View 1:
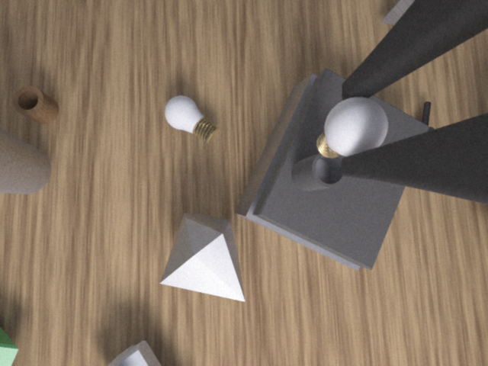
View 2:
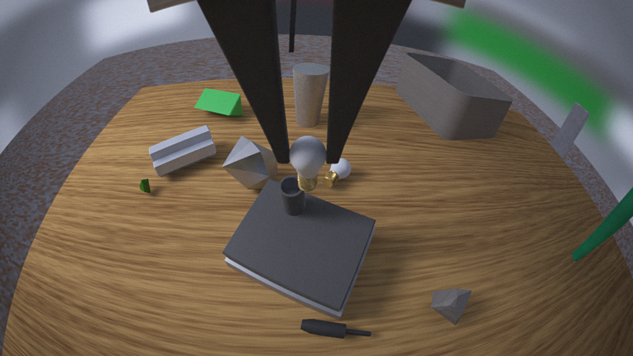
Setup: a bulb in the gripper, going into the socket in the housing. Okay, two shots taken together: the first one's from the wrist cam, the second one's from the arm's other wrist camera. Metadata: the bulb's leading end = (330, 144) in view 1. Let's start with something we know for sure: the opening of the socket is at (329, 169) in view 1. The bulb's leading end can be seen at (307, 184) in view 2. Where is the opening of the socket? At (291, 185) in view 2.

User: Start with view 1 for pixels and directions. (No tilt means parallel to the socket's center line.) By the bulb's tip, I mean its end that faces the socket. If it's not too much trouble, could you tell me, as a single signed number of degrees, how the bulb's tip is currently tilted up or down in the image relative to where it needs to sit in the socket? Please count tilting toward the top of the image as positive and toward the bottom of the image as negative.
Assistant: -4°

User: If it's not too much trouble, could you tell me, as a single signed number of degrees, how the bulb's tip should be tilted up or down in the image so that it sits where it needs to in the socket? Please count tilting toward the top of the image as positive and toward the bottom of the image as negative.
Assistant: +4°

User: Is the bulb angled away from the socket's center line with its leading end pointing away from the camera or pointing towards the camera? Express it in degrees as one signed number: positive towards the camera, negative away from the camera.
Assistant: -6

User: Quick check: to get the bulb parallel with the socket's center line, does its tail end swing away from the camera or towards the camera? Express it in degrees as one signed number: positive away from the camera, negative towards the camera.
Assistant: +6
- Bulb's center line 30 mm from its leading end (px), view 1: (361, 123)
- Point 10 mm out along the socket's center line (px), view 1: (341, 166)
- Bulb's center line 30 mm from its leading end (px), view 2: (307, 147)
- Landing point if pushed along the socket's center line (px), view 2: (307, 185)
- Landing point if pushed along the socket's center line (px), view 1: (329, 145)

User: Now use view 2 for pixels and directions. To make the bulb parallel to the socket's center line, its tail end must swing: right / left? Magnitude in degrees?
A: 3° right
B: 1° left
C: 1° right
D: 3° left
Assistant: D

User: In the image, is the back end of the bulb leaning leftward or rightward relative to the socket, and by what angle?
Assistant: Rightward, 3°
